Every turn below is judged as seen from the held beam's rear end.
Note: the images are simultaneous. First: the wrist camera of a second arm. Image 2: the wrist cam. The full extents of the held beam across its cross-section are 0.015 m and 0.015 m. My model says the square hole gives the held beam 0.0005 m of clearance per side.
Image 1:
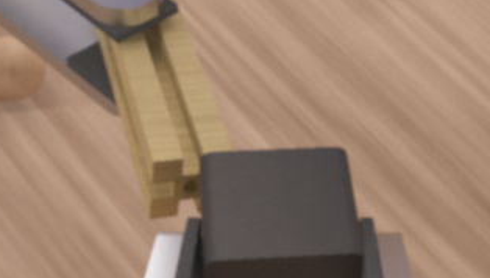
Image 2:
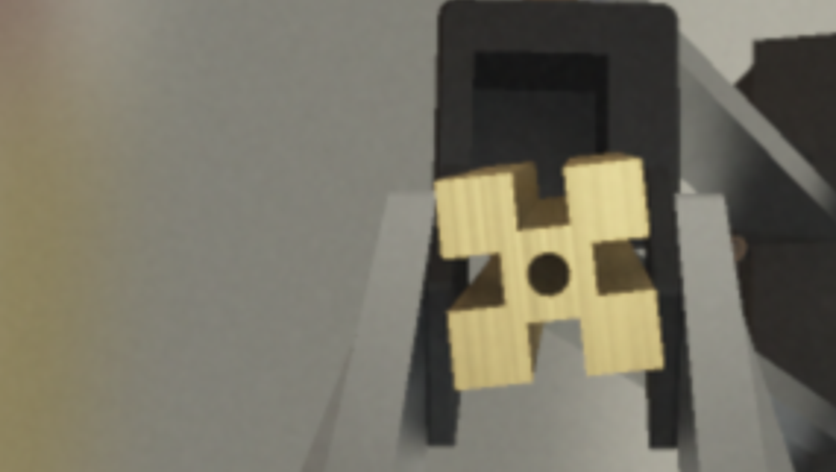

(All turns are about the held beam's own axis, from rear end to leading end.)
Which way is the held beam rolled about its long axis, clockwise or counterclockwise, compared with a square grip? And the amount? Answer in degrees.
counterclockwise, 7 degrees
